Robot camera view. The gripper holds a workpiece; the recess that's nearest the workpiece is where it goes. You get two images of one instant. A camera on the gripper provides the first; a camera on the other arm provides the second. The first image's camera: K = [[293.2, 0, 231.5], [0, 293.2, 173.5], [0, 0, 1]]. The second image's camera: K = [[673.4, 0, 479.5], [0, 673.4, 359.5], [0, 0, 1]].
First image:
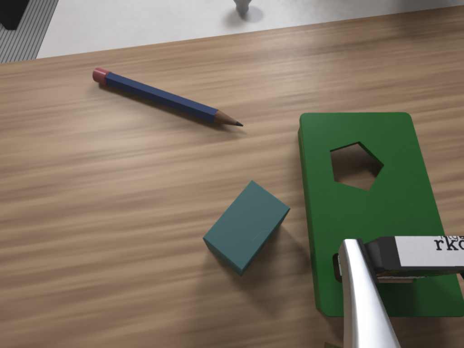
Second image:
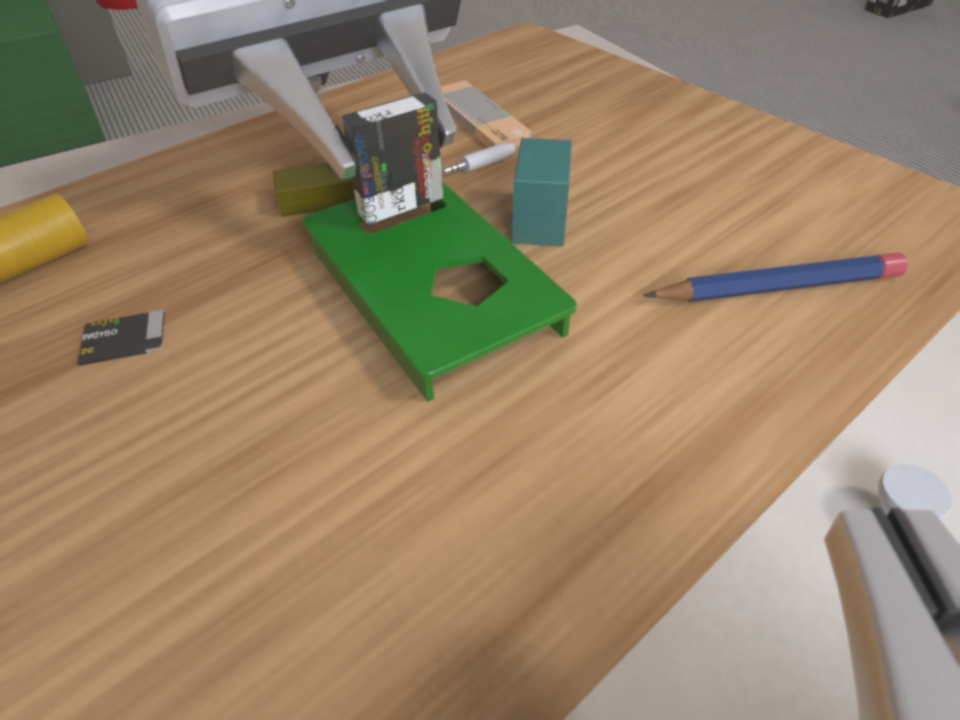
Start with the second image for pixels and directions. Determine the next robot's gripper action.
It's lined up and straight, so slide it straight in.
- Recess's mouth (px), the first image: x=374, y=267
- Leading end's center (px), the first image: x=378, y=266
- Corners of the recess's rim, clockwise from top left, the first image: x=331, y=252, x=411, y=252, x=418, y=282, x=335, y=282
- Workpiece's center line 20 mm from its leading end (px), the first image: x=398, y=261
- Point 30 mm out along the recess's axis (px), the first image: x=405, y=260
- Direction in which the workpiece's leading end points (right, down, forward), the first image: [0.01, 0.39, 0.92]
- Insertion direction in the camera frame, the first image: [0.01, 0.39, 0.92]
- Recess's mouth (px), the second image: x=402, y=212
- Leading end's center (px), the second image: x=401, y=204
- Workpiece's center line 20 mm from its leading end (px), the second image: x=396, y=165
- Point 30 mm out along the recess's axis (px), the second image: x=395, y=153
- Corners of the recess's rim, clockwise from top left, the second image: x=353, y=219, x=433, y=191, x=449, y=206, x=367, y=235
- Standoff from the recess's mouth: 4.6 mm
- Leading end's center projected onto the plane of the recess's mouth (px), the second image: x=402, y=213
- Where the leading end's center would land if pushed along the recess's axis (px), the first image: x=374, y=266
